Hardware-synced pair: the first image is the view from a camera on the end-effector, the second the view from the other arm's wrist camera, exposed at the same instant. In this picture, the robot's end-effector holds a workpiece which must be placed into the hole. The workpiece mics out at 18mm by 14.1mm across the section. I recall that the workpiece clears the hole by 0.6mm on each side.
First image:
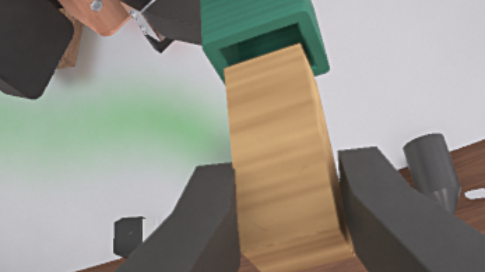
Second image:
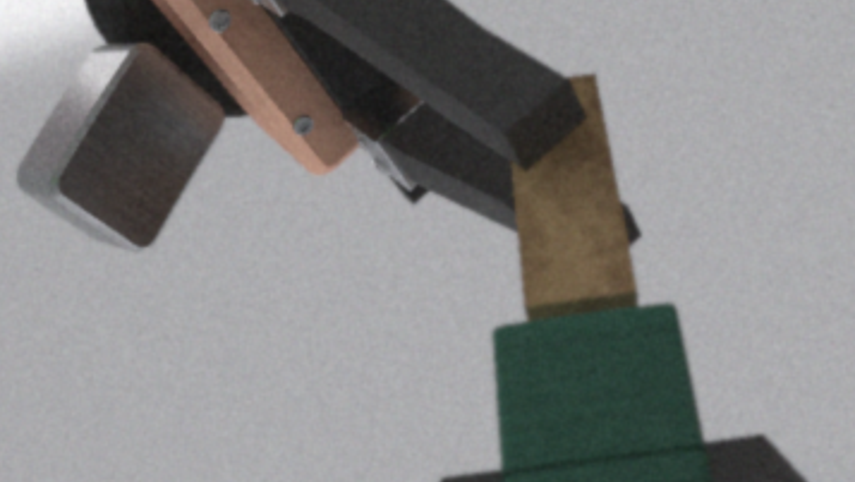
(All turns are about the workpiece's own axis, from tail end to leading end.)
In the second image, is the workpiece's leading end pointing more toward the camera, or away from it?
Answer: Toward
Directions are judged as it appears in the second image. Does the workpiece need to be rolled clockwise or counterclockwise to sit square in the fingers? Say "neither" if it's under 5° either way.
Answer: Counterclockwise
